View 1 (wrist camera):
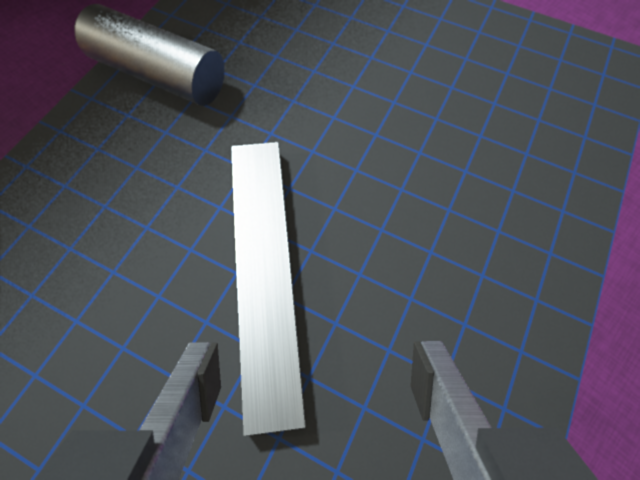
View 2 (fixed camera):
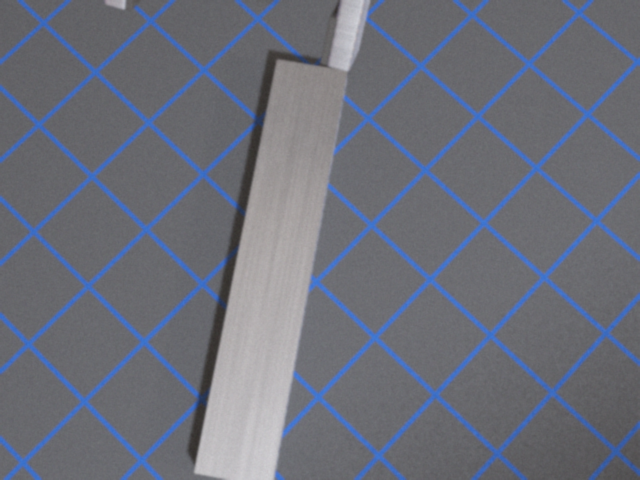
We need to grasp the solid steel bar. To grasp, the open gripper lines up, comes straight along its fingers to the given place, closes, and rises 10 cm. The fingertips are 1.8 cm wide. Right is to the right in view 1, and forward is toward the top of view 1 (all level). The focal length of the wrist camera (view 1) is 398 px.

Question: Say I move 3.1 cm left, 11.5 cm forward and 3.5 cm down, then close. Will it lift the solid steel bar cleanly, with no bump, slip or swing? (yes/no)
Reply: no

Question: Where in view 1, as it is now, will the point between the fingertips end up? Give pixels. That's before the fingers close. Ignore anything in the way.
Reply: [258, 149]

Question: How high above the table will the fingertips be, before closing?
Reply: 5.1 cm

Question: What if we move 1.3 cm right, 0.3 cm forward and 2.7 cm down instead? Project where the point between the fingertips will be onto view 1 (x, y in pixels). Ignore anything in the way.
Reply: [347, 365]

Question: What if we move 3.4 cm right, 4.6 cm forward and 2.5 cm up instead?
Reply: [416, 212]

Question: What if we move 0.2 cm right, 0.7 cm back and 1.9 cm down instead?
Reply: [321, 389]

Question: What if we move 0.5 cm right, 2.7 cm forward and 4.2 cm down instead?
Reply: [326, 313]

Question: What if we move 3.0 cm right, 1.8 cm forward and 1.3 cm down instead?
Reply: [392, 321]

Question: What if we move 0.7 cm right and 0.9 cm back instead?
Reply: [338, 391]

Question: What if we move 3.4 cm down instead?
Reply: [316, 373]

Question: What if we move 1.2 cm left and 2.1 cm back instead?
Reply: [277, 432]
